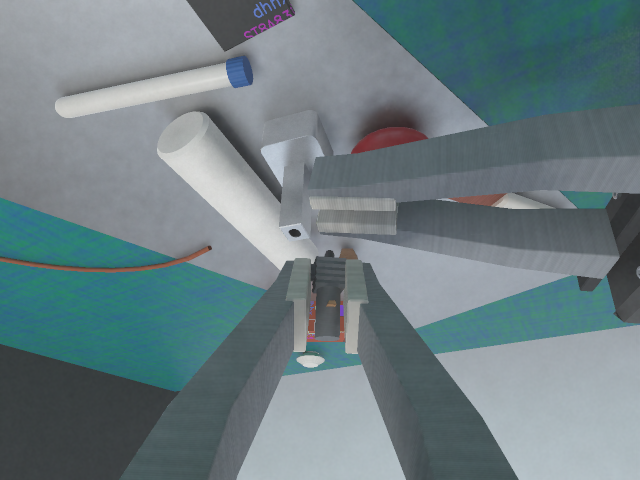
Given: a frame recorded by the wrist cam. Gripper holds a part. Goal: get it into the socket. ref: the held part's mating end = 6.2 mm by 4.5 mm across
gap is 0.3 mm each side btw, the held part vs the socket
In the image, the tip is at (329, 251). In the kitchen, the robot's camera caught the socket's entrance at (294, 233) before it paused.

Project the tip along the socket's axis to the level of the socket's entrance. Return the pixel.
(329, 221)
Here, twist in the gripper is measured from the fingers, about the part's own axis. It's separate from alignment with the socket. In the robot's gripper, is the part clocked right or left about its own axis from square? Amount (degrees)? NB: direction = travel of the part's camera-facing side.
Can't tell exactly from this view: somewhere between 17.0° left and 16.0° right. A closer look or another angle would help.
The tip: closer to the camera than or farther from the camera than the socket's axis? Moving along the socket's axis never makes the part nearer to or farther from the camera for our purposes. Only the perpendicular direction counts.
Closer
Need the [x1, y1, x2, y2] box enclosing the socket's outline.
[289, 229, 300, 237]
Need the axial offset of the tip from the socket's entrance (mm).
16.4
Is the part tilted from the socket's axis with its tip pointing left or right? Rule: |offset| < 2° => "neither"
neither
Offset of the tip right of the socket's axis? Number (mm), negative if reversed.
16.1
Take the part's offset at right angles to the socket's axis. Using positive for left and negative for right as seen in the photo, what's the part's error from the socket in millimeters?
-16.1 mm
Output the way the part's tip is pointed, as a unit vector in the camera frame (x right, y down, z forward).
[0.03, -0.93, 0.36]
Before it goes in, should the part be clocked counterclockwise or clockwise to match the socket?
counterclockwise
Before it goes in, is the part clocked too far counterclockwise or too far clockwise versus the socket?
clockwise
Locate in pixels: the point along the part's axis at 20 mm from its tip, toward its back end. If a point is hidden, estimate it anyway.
(328, 296)
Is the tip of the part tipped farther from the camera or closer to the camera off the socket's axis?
Closer
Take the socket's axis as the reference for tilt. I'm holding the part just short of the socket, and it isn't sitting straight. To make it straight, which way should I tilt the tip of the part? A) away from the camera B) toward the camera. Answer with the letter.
A
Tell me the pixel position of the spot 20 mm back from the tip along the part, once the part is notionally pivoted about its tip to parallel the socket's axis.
(329, 293)
